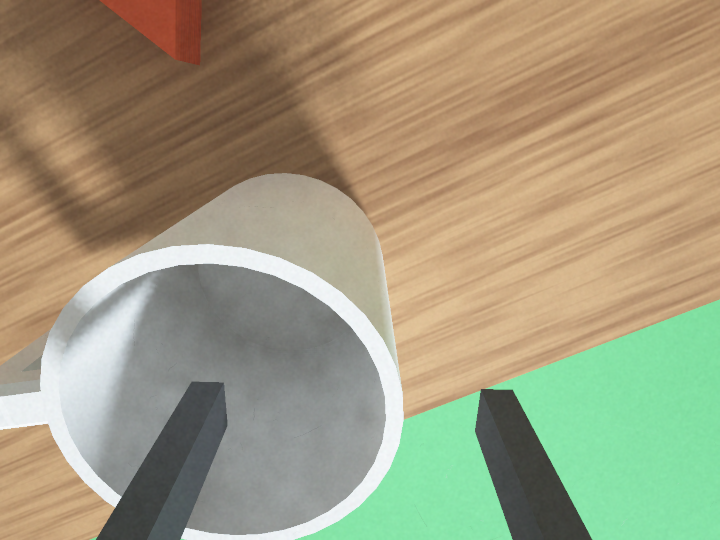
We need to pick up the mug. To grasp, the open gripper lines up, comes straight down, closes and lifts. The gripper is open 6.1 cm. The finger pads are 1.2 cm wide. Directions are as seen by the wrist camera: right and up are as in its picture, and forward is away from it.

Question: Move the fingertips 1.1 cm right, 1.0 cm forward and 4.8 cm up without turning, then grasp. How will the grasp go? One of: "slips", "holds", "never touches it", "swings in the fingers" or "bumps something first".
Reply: bumps something first
